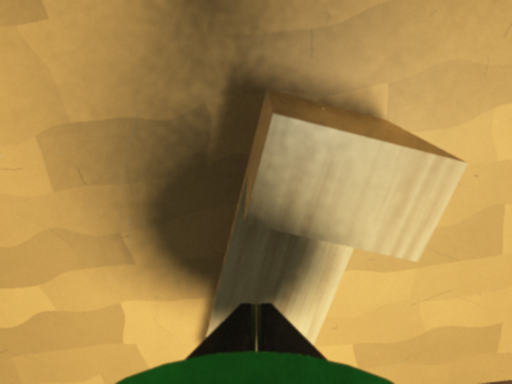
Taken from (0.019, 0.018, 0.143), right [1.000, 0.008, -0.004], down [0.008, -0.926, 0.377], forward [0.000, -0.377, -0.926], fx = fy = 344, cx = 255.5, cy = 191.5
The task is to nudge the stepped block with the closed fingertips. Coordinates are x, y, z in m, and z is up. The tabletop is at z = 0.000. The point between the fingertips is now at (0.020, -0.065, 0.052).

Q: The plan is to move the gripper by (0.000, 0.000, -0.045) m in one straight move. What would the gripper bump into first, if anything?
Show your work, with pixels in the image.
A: Path of the gripper's tip: (256, 318) to (256, 247)
Height above the table: 0.052 m to 0.006 m
After 0.035 m, a finger hits the stepped block at (257, 272).
Answer: The stepped block

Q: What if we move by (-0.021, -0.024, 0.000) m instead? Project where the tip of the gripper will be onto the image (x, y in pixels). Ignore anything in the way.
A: (198, 369)

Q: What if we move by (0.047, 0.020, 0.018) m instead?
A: (433, 309)
